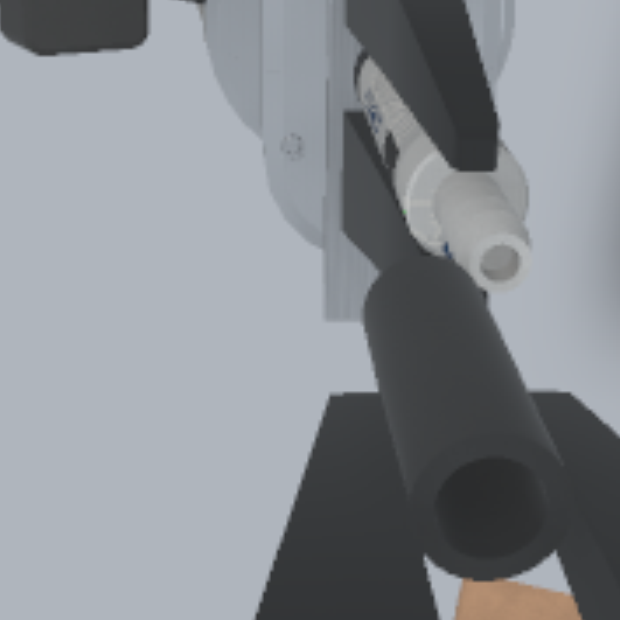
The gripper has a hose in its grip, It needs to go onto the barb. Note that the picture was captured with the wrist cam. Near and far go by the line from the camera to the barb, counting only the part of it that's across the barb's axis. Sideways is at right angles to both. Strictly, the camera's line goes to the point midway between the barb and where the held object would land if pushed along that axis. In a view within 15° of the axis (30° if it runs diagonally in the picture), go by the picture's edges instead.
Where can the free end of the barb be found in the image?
(500, 263)

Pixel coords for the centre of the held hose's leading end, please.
(422, 312)

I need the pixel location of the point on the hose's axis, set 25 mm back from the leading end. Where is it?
(450, 391)

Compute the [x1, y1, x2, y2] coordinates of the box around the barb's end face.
[469, 233, 531, 292]

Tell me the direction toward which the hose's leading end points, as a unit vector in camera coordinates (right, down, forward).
[0.02, -0.42, 0.91]

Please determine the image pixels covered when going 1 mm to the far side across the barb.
8.0

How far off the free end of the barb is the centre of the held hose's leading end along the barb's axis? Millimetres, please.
2.4 mm

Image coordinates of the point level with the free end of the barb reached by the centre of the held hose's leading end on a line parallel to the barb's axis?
(420, 306)

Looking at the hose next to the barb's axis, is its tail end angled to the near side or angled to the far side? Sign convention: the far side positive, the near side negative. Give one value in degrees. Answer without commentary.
0

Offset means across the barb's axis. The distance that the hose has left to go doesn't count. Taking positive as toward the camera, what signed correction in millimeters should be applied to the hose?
+0.7 mm
